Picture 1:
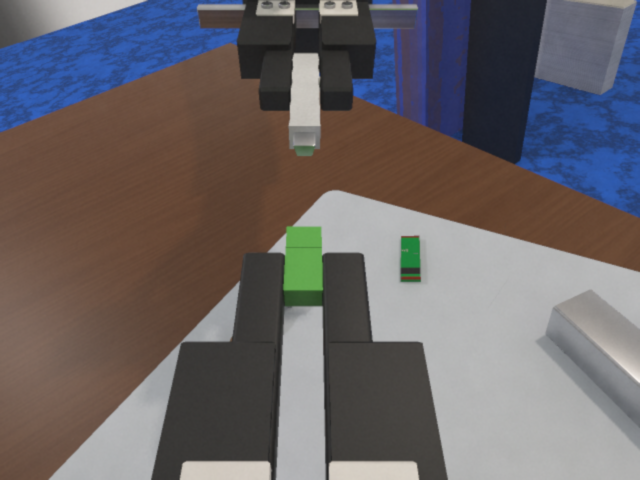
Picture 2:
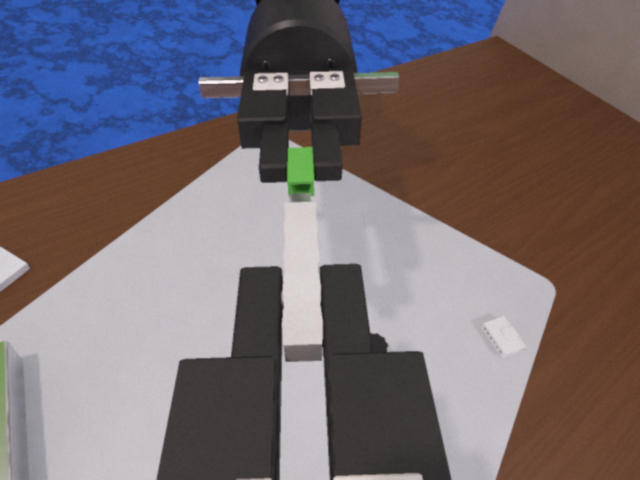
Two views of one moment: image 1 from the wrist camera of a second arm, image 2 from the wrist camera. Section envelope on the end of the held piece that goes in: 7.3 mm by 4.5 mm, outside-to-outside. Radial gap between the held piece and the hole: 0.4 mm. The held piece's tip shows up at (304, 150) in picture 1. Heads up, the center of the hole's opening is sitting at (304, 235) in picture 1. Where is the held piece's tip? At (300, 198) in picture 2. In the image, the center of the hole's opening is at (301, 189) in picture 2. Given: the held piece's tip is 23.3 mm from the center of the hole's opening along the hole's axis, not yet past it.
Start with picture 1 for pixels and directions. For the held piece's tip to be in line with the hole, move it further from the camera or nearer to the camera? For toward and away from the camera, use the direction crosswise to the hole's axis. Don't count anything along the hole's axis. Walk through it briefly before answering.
Picture 1: tip at (304, 150), hole at (304, 235)
Picture 2: tip at (300, 198), hole at (301, 189)
Let g be the gap along the axis, d the offset away from picture 1's camera, and s the offset to the right in picture 1
s ≈ -0.4 mm
In picture 1 it looks 27.3 mm out along the axis: 0.73 g - 0.69 d = 27.3
In picture 2 it looks 3.0 mm out along the axis: 0.63 g + 0.77 d + 0.03 s = 3.0
Solving: g = 23.2 mm, d = -15.0 mm
Answer: Further
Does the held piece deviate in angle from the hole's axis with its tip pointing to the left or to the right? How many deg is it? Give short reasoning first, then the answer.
Tip at (304, 150)
50 mm back along its center line: (305, 75)
If it were straight, that would be at (305, 75)
The difference has a component of 0.1 px to the left
At about 2.52 px/mm, that's 0.1 / 2.52 = 0.0 mm
Its rear end leans asin(0.0 / 50) = 0° that way
Answer: 0°
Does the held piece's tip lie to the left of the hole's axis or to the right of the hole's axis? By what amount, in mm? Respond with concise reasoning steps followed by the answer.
Tip at (304, 150), hole at (304, 235)
Gap along the axis ≈ 23.3 mm
Pushed straight in, it lands at (303, 199)
Its miss has a component of 1.3 px to the left
Scale that way ≈ 3.33 px/mm
Offset = 1.3 / 3.33 = 0.4 mm
Answer: 0.4 mm left
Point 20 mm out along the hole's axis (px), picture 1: (304, 192)
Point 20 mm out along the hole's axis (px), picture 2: (301, 223)
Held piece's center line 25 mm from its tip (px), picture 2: (301, 251)
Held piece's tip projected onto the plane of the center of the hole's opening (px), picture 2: (299, 158)
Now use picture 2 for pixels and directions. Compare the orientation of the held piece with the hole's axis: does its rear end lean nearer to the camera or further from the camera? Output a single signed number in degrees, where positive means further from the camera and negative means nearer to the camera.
0
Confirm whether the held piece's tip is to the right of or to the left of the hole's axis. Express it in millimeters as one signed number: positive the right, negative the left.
-0.3
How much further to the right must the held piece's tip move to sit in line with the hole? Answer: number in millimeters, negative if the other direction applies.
0.3
